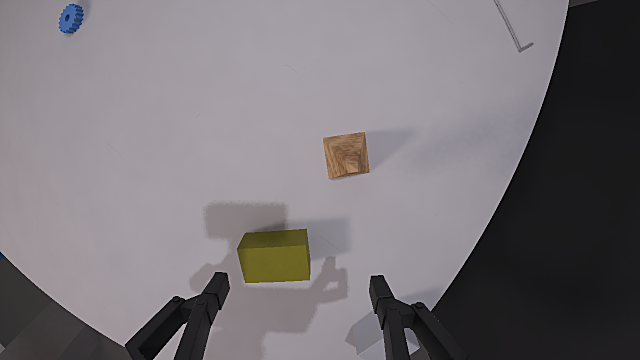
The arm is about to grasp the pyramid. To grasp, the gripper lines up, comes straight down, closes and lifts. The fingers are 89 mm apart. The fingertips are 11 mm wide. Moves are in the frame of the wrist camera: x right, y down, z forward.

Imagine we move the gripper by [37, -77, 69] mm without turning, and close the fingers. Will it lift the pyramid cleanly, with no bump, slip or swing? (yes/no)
yes

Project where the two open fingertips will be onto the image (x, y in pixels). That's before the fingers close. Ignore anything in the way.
[295, 165] and [399, 166]

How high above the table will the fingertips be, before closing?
31 mm

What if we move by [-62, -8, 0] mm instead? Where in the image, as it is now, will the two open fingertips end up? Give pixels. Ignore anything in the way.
[147, 260] and [270, 271]

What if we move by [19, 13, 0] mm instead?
[259, 301] and [397, 300]

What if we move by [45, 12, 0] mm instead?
[300, 302] and [434, 296]

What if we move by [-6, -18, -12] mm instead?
[211, 258] and [363, 262]
